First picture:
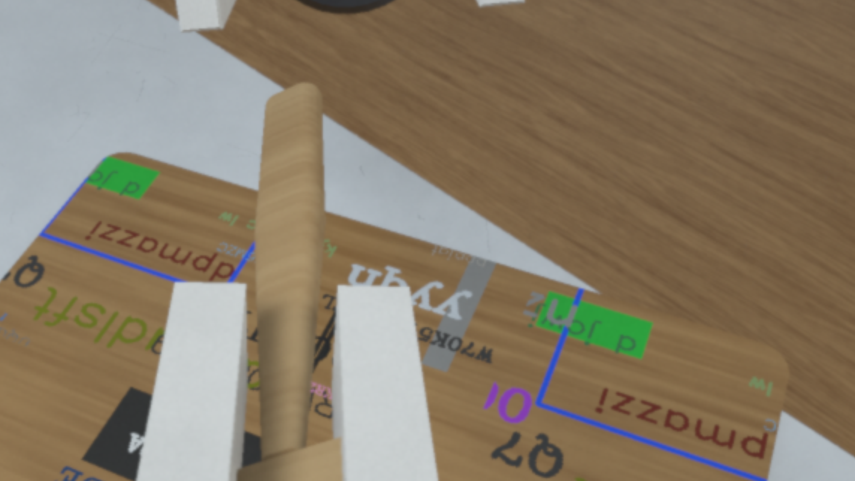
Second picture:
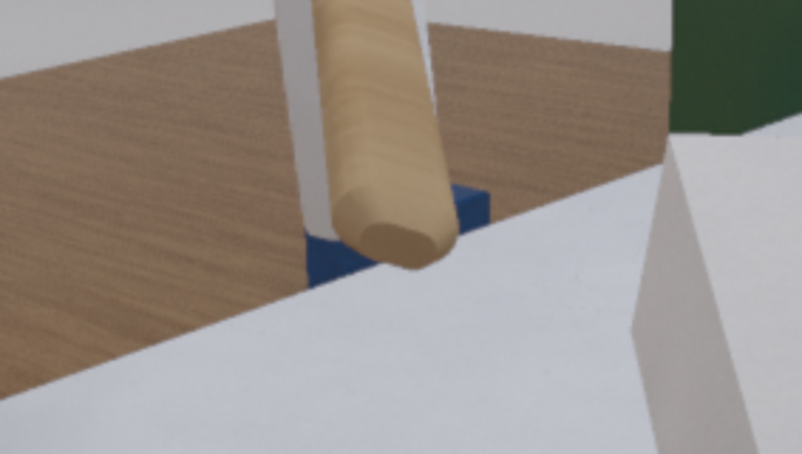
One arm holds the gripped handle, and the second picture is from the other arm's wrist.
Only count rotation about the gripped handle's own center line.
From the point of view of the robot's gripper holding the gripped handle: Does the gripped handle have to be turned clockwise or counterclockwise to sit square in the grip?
clockwise
